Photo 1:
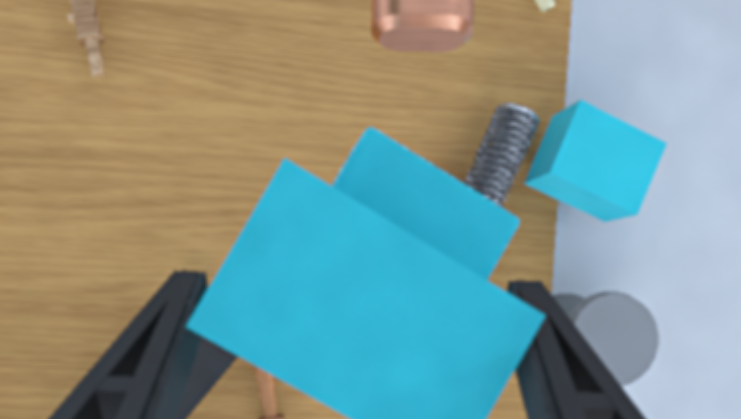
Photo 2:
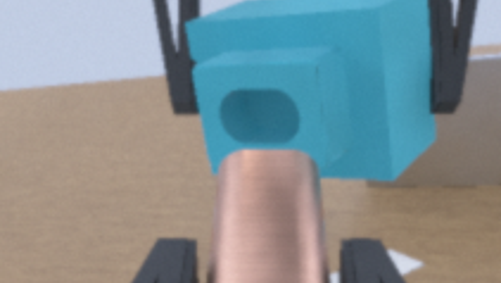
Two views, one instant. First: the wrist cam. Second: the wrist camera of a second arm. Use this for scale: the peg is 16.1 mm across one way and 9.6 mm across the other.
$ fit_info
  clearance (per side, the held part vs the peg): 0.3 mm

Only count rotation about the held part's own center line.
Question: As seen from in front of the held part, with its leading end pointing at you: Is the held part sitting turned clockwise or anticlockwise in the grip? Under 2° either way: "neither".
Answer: Anticlockwise
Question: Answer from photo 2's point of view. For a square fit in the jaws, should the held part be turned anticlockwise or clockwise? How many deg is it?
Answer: 9.5° clockwise
